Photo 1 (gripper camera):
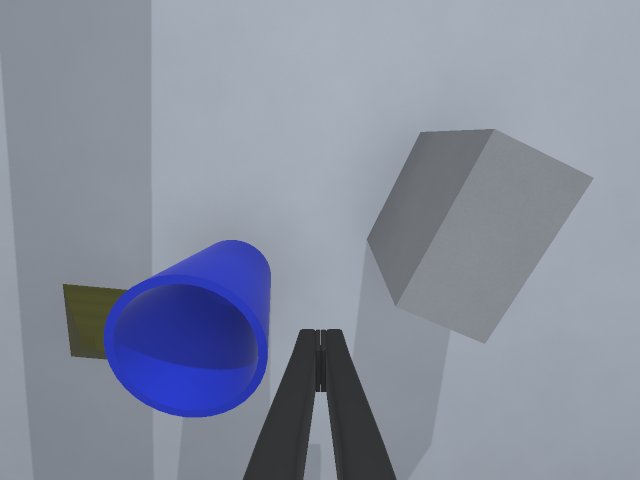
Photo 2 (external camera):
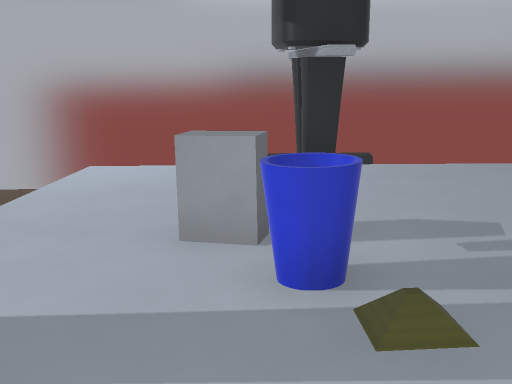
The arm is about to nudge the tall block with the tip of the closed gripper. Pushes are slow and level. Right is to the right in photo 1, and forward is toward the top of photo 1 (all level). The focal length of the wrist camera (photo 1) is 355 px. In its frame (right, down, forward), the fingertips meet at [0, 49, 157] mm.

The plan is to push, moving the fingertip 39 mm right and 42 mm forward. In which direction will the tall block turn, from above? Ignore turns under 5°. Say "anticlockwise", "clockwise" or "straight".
straight
